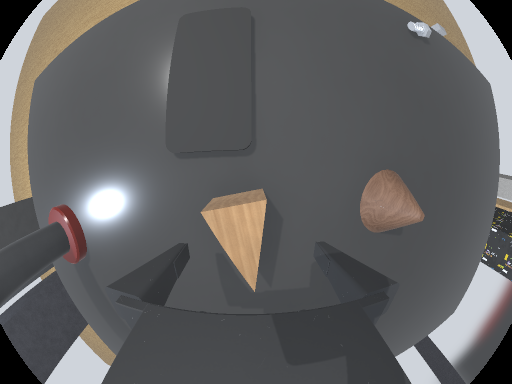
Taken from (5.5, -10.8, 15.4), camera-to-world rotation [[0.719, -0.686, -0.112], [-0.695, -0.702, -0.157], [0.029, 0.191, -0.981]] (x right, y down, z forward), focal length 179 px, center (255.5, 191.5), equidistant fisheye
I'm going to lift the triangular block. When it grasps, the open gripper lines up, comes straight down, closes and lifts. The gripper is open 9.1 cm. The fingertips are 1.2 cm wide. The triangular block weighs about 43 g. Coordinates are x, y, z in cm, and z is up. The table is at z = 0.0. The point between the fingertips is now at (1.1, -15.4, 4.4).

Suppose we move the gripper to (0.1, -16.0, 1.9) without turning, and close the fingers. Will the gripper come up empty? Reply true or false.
false
